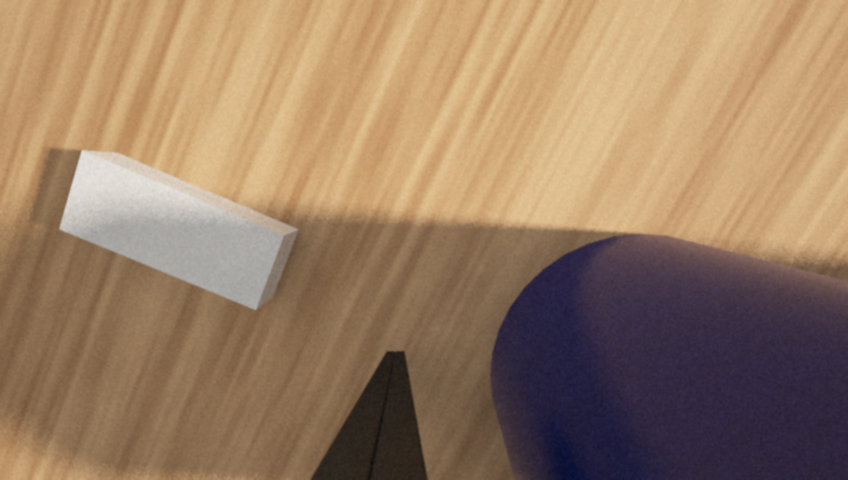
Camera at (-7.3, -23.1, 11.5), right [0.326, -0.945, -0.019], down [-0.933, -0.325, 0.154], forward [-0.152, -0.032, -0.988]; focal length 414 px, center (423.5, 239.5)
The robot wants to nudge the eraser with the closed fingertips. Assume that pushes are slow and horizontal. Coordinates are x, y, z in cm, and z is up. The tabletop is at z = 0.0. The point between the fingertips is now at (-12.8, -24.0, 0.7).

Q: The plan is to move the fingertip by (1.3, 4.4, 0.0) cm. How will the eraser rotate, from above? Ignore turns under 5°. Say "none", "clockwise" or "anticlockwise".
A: none

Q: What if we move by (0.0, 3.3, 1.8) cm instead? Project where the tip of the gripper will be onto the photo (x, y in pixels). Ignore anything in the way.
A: (258, 364)

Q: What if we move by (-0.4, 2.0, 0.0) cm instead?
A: (322, 361)
